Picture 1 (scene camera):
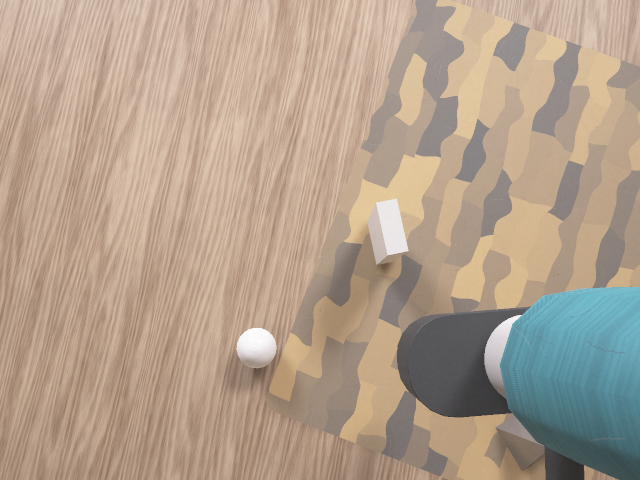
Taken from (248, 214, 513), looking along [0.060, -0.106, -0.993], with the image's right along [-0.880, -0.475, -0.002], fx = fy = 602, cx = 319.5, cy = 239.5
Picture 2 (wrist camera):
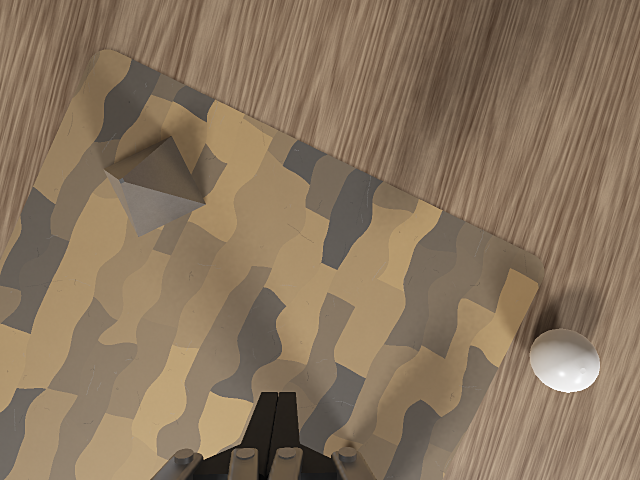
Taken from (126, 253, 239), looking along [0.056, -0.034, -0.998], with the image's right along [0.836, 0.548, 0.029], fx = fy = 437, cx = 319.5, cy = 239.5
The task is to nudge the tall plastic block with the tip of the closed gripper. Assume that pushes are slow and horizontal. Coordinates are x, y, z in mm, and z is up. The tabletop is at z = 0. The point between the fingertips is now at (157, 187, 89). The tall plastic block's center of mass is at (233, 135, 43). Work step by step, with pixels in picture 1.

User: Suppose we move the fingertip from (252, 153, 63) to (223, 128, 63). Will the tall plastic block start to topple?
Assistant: Center of mass: (385, 234)
Path: (354, 239) to (404, 229)
The push is 63 mm up, and the edge of the base is 8 mm past the center of mass.
Tipping takes table friction over about 0.1, and most tables have more.
Answer: Yes
